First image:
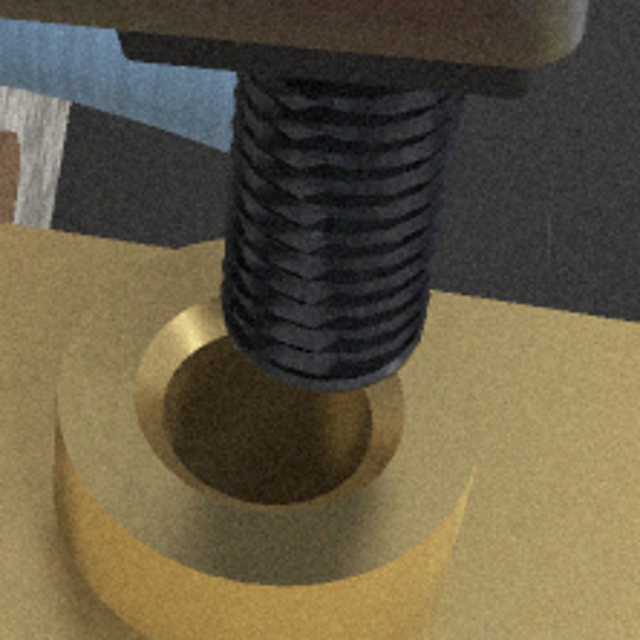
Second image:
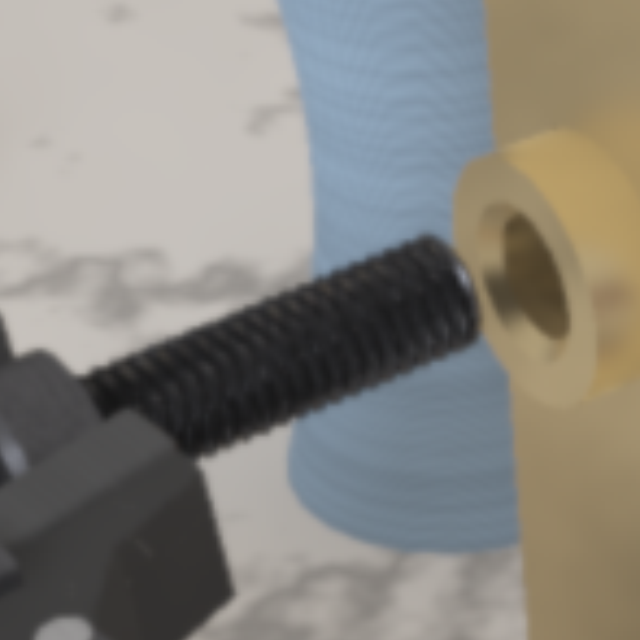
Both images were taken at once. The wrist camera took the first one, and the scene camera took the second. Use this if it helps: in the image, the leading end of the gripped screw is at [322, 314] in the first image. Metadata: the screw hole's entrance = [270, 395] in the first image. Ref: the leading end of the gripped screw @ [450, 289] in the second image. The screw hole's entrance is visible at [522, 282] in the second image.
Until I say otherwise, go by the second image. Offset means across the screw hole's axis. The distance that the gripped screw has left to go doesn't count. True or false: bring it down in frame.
True
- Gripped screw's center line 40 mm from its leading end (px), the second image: [74, 445]
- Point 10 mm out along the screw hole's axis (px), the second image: [434, 316]

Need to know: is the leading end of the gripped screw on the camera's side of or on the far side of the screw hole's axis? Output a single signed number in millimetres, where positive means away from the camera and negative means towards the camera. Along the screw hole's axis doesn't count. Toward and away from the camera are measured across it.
-1.3

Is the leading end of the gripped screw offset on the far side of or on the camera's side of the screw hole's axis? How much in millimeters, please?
Camera's side, 1.3 mm
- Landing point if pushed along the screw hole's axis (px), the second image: [521, 263]
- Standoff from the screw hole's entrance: 8.0 mm
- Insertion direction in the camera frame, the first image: [-0.09, 0.79, 0.60]
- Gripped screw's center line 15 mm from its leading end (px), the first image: [345, 129]
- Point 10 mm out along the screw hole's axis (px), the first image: [287, 285]
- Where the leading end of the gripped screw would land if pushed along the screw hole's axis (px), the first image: [307, 402]

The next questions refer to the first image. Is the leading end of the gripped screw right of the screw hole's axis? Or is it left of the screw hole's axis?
Right

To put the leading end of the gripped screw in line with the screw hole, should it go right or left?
Left
